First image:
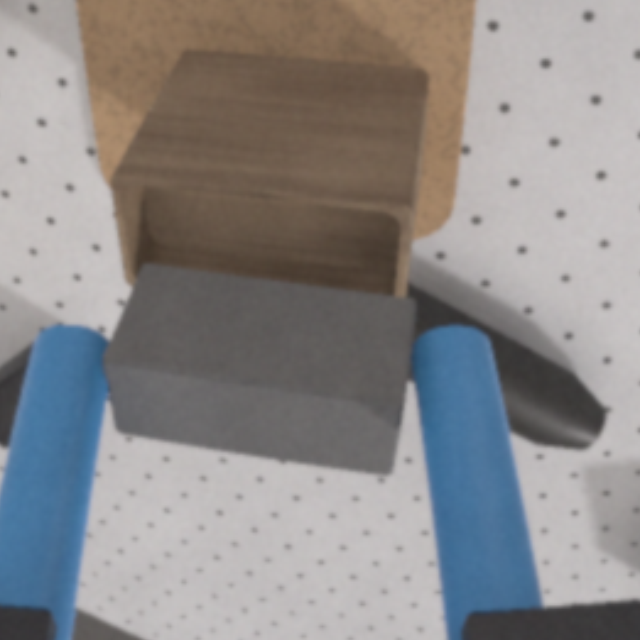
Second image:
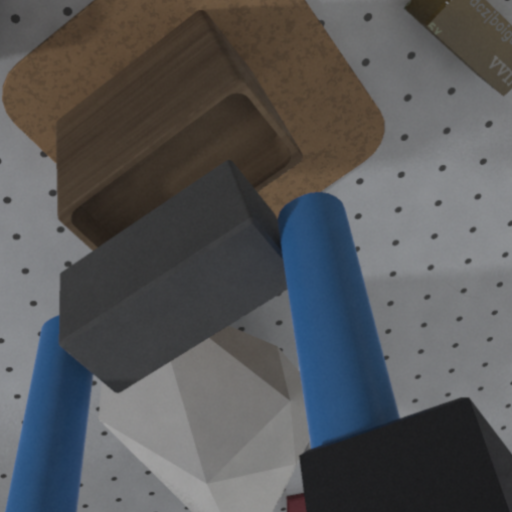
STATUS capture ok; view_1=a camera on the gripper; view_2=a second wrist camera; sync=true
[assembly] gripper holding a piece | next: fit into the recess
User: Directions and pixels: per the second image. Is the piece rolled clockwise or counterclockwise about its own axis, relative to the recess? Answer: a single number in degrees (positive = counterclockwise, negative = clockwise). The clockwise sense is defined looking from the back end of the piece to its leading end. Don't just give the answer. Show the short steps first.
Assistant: Across its leading end, its midline runs from [88, 295] to [250, 188]
Matched to the recess, that would run from [89, 297] to [249, 186]
So it's rolled about 1° clockwise
Answer: -1

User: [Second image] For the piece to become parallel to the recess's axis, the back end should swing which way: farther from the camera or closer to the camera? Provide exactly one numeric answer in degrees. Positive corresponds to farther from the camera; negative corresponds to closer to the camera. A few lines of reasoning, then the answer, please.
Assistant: If it were straight, the piece would be seen about 37° from end-on
It's seen about 37° from end-on
Its back end leans 37 - 37 = 0°
Answer: 0

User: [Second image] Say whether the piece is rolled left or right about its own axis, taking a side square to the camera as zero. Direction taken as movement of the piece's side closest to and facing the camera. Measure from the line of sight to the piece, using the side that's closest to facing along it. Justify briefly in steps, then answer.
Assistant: Across its leading end, its midline runs from [88, 295] to [250, 188]
Square to the camera, that would run from [67, 263] to [265, 223]
So it's rolled about 27° left
Answer: Left

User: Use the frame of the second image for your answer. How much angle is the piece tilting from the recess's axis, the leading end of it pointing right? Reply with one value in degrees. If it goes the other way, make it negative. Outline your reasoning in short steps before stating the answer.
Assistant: Leading end at [166, 243]
20 mm back along its center line: [179, 307]
If it were straight, that would be at [181, 307]
The difference has a component of 2.1 px left
At about 5.39 px/mm, that's 2.1 / 5.39 = 0.4 mm
Its back end leans asin(0.4 / 20) = 1° that way, so its leading end points right
Answer: 1

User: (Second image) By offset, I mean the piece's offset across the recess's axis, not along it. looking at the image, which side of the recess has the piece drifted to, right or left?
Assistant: left

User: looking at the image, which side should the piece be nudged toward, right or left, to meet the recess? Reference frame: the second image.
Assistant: right

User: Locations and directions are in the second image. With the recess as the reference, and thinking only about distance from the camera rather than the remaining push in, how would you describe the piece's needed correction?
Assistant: Closer to the camera
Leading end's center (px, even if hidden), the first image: [277, 318]
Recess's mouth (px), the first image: [258, 251]
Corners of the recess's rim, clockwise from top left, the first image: [117, 183], [402, 213], [393, 315], [132, 282]
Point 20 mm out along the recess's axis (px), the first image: [231, 330]
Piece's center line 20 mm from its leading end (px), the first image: [252, 413]
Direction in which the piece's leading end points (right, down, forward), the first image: [0.21, -0.62, 0.75]
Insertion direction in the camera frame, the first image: [0.22, -0.61, 0.76]
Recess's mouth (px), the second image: [180, 187]
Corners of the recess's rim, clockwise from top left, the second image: [64, 217], [239, 86], [296, 158], [129, 276]
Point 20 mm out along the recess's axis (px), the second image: [196, 240]
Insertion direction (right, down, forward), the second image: [-0.14, -0.51, 0.85]
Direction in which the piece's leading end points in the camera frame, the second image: [-0.12, -0.50, 0.86]
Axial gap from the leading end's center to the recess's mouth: 15.5 mm
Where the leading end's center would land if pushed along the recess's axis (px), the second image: [157, 203]
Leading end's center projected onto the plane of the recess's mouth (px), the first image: [294, 256]
